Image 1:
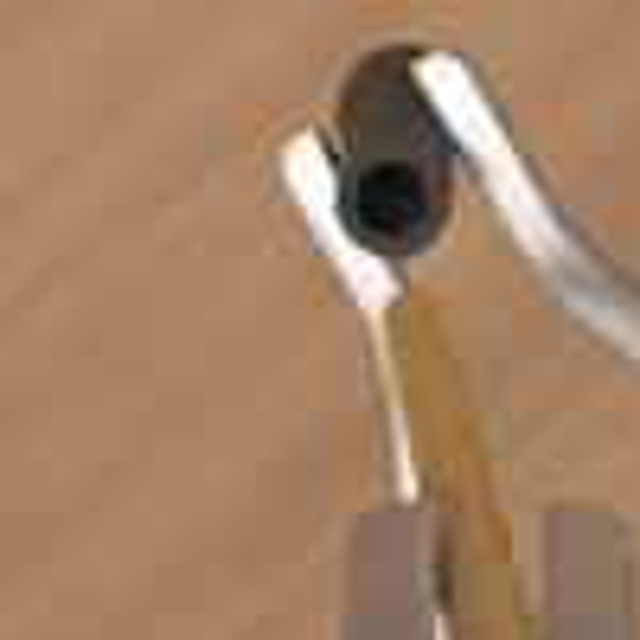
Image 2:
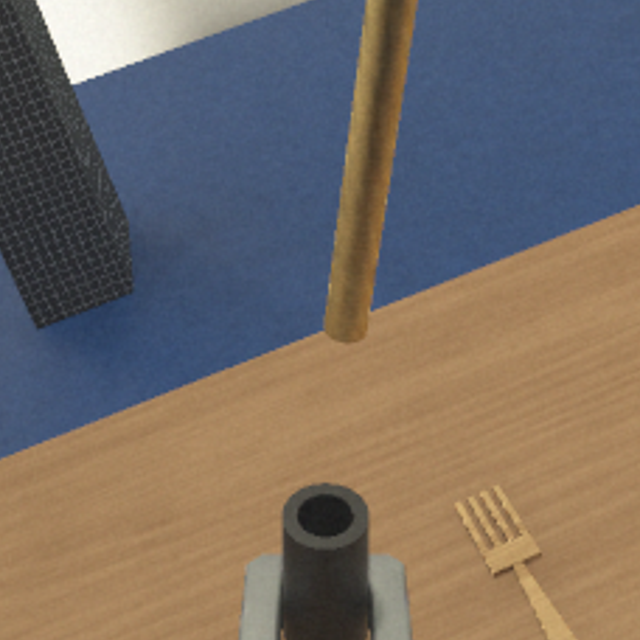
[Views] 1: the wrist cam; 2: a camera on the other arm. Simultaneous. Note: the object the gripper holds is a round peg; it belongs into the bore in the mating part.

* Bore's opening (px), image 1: (392, 199)
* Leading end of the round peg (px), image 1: (412, 317)
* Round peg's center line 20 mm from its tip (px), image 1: (440, 430)
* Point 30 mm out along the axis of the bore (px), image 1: (373, 333)
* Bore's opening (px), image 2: (325, 514)
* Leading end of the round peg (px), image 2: (345, 329)
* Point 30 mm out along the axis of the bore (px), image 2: (325, 286)
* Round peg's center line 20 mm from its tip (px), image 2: (369, 157)
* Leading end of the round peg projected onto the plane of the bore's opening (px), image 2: (343, 525)
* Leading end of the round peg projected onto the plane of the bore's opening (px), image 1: (423, 204)
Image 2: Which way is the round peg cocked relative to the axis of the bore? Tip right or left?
Left
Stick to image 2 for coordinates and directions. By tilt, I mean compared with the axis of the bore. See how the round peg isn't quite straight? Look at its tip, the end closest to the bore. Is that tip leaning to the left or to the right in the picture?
Left
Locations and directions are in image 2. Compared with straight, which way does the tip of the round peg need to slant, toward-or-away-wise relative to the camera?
Toward the camera
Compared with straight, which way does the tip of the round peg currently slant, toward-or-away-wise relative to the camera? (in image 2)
Away from the camera
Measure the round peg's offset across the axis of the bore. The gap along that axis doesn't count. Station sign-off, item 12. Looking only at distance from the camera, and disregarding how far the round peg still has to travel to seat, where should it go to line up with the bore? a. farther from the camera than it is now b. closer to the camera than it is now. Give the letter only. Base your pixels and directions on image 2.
a
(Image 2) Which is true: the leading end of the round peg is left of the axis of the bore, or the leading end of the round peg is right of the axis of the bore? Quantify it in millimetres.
2 mm right
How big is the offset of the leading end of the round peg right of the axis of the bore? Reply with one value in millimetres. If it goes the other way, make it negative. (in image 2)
+2
